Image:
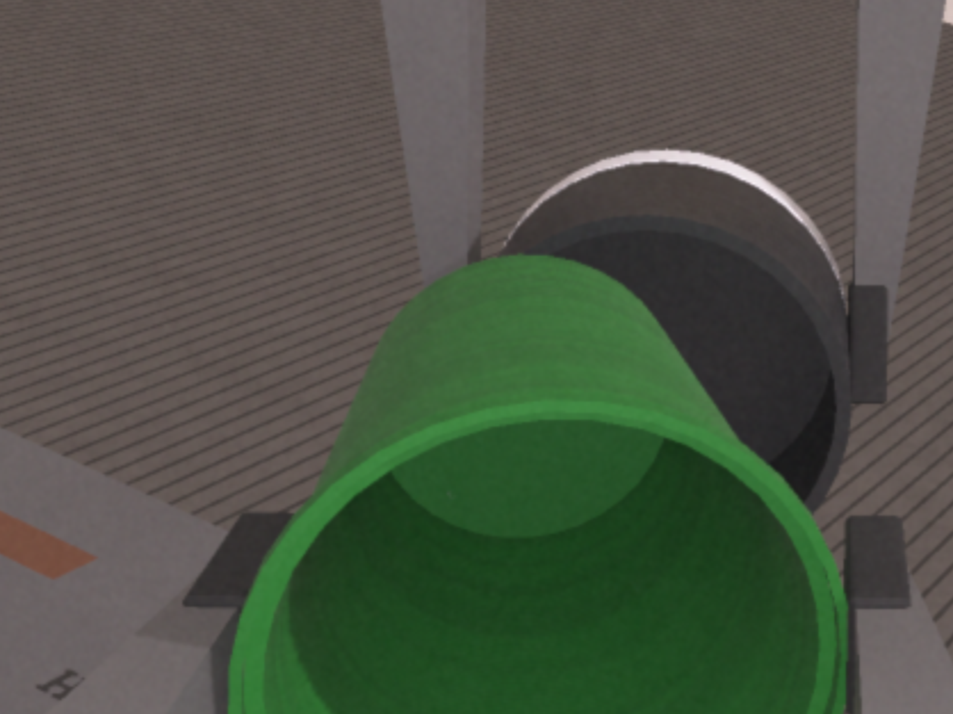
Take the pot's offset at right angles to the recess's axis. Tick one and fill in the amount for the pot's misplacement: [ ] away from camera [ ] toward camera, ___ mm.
Toward camera, 6.3 mm

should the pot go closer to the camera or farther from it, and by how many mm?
farther from the camera, 6.3 mm

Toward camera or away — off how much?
6.3 mm toward the camera.

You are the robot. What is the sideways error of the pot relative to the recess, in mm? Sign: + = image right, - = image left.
-14.9 mm

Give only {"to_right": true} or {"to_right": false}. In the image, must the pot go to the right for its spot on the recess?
{"to_right": true}

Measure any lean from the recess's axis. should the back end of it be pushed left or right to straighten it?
left

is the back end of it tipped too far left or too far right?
right

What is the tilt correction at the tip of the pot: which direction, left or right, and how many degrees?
Right, 10.3°
